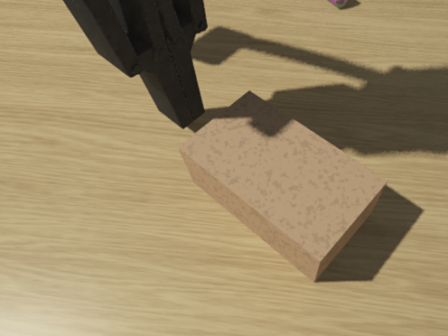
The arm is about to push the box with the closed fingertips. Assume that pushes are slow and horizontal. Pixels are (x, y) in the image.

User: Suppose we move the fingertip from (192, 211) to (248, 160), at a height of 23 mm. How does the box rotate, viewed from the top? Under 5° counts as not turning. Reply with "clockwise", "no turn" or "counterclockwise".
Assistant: clockwise
